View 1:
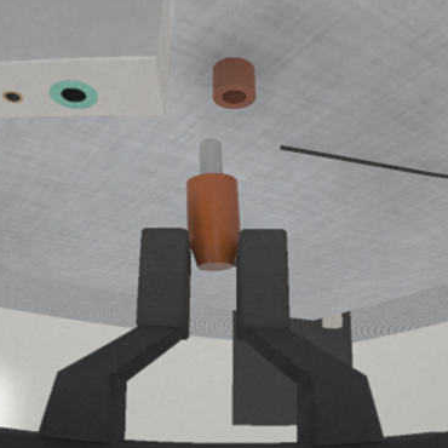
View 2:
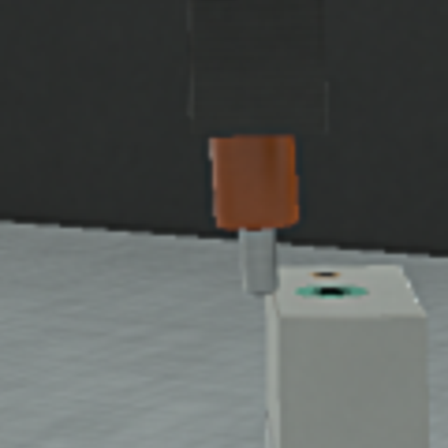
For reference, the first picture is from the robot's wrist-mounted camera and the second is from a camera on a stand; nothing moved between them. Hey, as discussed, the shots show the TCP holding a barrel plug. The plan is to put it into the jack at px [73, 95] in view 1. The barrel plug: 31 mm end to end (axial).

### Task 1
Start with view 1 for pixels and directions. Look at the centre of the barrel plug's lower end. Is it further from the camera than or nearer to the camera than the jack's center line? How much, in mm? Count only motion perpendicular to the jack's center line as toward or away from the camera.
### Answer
Further, 7 mm
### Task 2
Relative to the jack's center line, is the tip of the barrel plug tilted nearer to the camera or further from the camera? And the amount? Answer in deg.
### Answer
Nearer, 2.1°
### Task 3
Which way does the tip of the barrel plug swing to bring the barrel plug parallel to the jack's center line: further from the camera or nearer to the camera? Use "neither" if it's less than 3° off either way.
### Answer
neither
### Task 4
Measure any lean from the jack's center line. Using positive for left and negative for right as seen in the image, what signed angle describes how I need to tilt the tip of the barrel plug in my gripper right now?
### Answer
-3.1°
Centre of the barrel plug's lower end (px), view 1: (210, 141)
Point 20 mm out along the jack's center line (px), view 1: (61, 170)
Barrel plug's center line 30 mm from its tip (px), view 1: (215, 262)
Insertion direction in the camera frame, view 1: [0.02, -0.91, 0.42]
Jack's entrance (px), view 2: (331, 291)
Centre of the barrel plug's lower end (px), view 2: (261, 293)
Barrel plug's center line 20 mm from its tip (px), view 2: (253, 162)
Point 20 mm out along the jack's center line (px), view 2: (329, 168)
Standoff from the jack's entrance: 6 mm
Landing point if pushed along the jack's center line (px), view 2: (262, 330)
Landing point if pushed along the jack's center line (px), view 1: (210, 122)
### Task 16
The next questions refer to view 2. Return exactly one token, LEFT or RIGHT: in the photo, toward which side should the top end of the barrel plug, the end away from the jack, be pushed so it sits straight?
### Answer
RIGHT
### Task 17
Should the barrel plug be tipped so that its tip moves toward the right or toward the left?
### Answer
Its tip should move toward the left.
